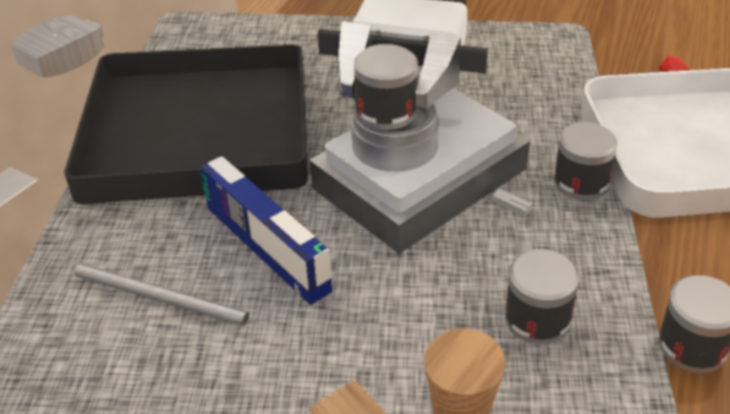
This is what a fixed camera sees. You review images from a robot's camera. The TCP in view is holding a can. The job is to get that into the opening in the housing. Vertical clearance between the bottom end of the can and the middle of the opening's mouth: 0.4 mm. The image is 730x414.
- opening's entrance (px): (395, 110)
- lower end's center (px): (385, 113)
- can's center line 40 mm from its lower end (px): (385, 62)
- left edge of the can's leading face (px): (358, 113)
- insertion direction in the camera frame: [-0.03, 0.79, 0.62]
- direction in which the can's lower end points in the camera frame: [-0.05, 0.78, 0.62]
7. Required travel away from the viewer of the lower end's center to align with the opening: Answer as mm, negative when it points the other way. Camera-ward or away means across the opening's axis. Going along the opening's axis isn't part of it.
3.6
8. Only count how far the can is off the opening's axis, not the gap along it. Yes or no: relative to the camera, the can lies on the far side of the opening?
No
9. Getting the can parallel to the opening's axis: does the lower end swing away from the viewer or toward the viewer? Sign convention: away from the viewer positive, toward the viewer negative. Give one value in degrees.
-0.2
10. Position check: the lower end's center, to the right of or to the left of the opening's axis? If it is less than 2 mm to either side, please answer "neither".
left
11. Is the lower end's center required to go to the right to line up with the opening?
yes
